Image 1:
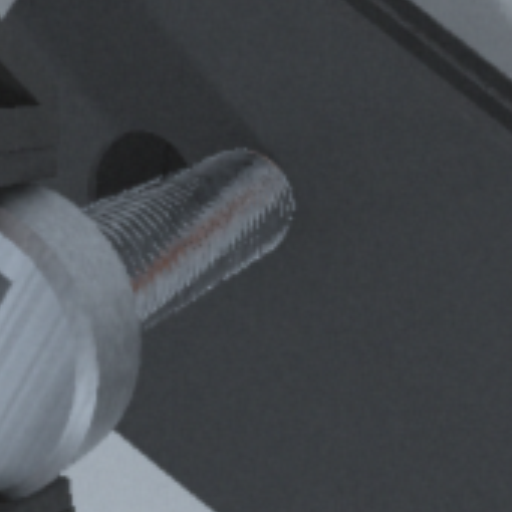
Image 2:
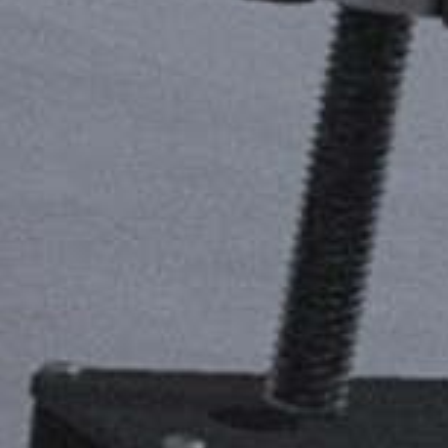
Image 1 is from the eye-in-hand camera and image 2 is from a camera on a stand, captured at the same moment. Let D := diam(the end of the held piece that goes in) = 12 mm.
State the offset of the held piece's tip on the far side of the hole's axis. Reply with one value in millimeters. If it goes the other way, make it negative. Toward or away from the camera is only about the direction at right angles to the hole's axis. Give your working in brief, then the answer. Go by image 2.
Image 2: tip at (303, 406), hole at (254, 420)
Image 1: tip at (244, 202), hole at (139, 190)
Let g be the gap along the axis, d the offset away from image 2's camera, and s the offset to the right in image 2
s ≈ 6.4 mm
In image 2 it looks 2.7 mm out along the axis: 0.98 g + 0.21 d = 2.7
In image 1 it looks -10.6 mm out along the axis: 0.4 g - 0.9 d - 0.17 s = -10.6
Solving: g = 0.4 mm, d = 10.8 mm
=> +10.8

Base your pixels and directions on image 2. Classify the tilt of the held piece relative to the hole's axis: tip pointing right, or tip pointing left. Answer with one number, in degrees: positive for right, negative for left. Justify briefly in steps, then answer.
Tip at (303, 406)
50 mm back along its center line: (368, 52)
If it were straight, that would be at (351, 48)
The difference has a component of 17.4 px right
At about 7.39 px/mm, that's 17.4 / 7.39 = 2.4 mm
Its back end leans asin(2.4 / 50) = 3° that way, so its tip points left
=> -3

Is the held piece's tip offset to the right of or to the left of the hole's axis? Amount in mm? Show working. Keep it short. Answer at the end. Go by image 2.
Tip at (303, 406), hole at (254, 420)
Gap along the axis ≈ 0.4 mm
Pushed straight in, it lands at (303, 409)
Its miss has a component of 46.7 px right
Scale that way ≈ 7.33 px/mm
Offset = 46.7 / 7.33 = 6.4 mm
=> right, 6.4 mm
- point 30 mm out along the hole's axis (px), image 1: (17, 224)
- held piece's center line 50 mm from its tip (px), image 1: (45, 305)
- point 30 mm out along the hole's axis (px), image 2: (283, 202)
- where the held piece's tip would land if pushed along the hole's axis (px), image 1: (245, 201)

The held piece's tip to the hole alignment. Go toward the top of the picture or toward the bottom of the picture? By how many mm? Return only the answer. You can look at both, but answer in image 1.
up, 4.6 mm

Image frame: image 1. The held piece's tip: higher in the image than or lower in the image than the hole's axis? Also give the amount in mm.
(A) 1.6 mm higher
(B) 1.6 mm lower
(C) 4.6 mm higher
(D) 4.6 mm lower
D
